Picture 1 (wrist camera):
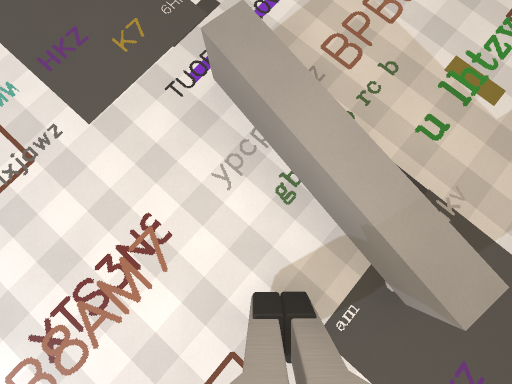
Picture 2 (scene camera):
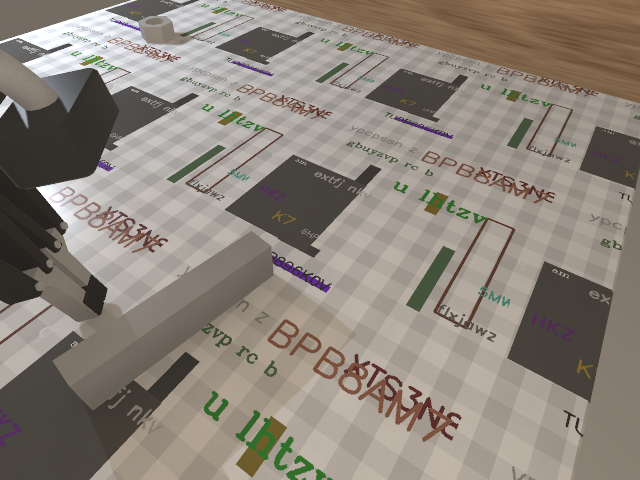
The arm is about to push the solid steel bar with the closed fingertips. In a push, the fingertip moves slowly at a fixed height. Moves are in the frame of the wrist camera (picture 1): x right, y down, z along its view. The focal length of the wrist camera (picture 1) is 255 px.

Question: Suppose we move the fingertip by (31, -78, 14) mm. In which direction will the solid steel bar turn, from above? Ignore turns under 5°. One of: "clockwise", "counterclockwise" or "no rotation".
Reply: counterclockwise

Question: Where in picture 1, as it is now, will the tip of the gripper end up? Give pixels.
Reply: (348, 121)
